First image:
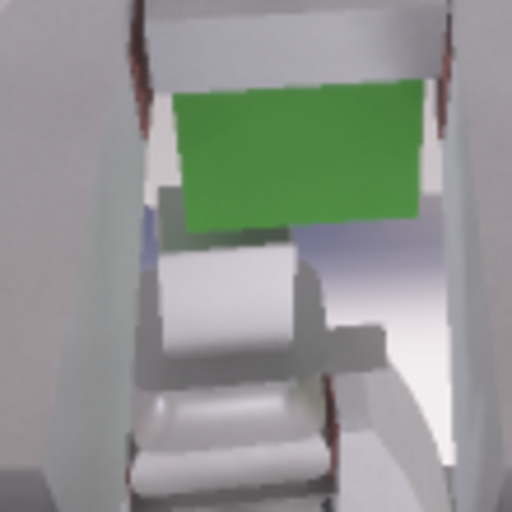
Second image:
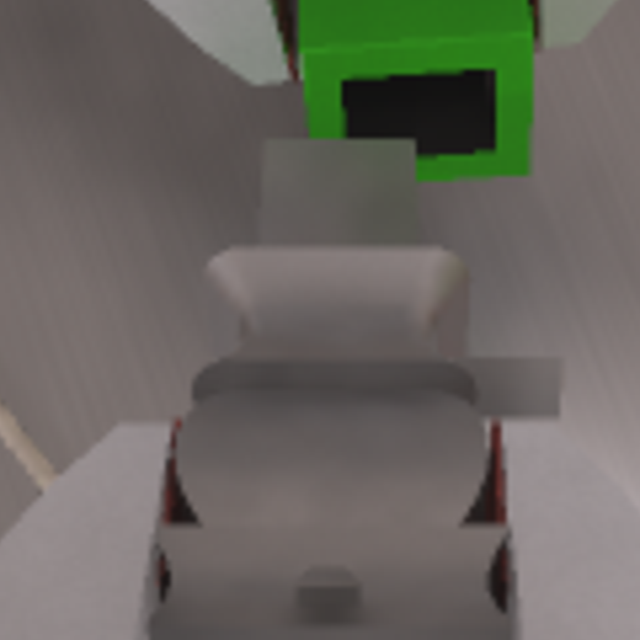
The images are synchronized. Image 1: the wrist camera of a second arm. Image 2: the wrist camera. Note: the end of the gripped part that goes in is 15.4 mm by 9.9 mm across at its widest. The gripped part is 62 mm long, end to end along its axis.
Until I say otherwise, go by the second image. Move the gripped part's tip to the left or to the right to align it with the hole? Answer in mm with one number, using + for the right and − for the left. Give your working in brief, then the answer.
Tip at x=341, y=174, hole at x=420, y=116
Gap along the axis ≈ 9.0 mm
Pushed straight in, it lands at x=338, y=121
Its miss has a component of 81.4 px to the left
Scale that way ≈ 9.27 px/mm
Offset = 81.4 / 9.27 = 8.8 mm
Answer: 8.8
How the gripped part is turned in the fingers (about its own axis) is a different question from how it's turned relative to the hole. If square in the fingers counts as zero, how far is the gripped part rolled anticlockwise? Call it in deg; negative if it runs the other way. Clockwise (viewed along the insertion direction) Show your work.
Across its tip, its midline runs from x=271, y=174 to x=411, y=174
Square in the fingers, that would run from x=271, y=174 to x=411, y=174
So it's rolled about 0°
Answer: 0
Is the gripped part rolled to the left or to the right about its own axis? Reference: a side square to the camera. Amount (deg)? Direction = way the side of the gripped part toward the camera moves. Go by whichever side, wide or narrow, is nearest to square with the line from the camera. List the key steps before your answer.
Across its tip, its midline runs from x=271, y=174 to x=411, y=174
Square to the camera, that would run from x=271, y=172 to x=411, y=176
So it's rolled about 2° to the left
Answer: 2 degrees left
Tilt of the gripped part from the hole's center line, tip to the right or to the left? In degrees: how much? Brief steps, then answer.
Tip at x=341, y=174
50 mm back along its center line: x=332, y=557
If it were straight, that would be at x=360, y=555
The difference has a component of 28.4 px to the left
At about 11.89 px/mm, that's 28.4 / 11.89 = 2.4 mm
Its tail end leans asin(2.4 / 50) = 3° that way, so its tip points to the right
Answer: 3 degrees right
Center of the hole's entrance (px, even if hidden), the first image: x=298, y=158
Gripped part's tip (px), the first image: x=223, y=214
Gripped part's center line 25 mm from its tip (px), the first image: x=225, y=340
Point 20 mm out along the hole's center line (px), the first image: x=302, y=267
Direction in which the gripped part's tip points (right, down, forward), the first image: [0.04, -0.76, -0.65]
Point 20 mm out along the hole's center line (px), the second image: x=432, y=239
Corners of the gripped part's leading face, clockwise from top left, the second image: x=269, y=138, x=412, y=138, x=410, y=209, x=273, y=209
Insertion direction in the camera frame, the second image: [-0.05, -0.75, 0.66]
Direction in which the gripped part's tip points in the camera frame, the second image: [0.00, -0.75, 0.66]
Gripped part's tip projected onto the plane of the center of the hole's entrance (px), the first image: x=219, y=163
